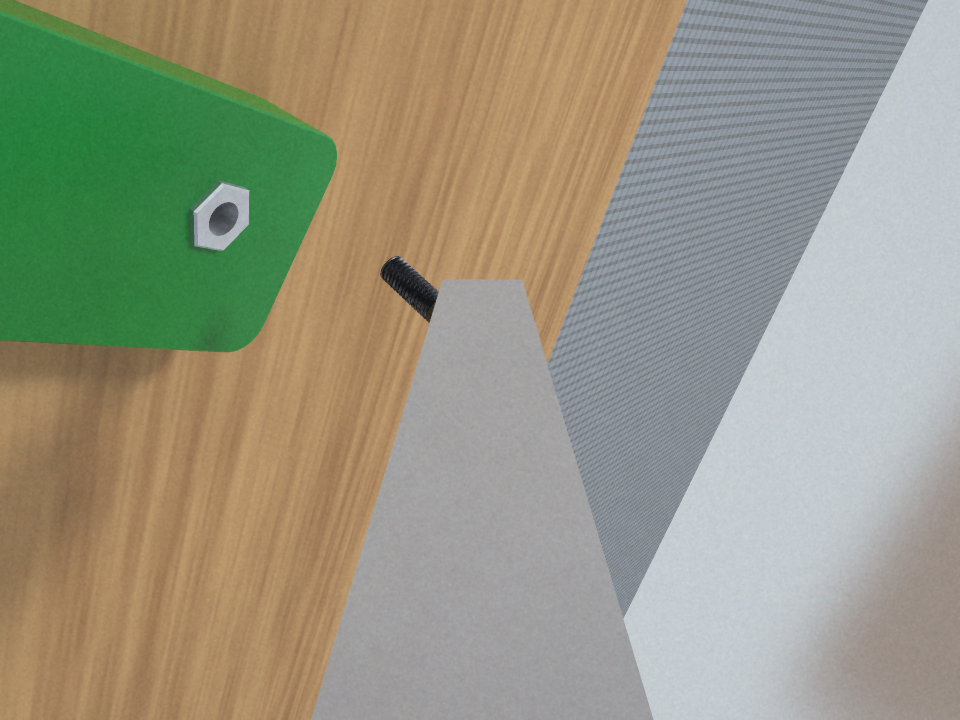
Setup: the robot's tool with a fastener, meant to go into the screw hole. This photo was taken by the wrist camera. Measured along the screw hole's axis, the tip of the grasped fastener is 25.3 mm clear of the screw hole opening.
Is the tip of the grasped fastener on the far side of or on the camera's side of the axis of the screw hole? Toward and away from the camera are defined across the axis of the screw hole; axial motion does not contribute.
far side
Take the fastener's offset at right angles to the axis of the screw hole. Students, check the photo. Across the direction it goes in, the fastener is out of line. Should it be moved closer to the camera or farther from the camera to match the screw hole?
Closer
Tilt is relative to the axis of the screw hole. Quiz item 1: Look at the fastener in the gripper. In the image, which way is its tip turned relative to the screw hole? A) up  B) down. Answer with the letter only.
A
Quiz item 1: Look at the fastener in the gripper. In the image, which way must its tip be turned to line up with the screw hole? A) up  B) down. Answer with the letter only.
B
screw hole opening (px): (223, 219)
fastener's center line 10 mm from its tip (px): (428, 302)
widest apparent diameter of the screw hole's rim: 37 px
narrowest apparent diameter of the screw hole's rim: 25 px
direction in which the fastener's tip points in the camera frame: [-0.66, -0.62, 0.42]
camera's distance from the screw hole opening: 17.7 cm
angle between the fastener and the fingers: 42°
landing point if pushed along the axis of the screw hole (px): (288, 203)
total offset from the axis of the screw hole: 14.7 mm
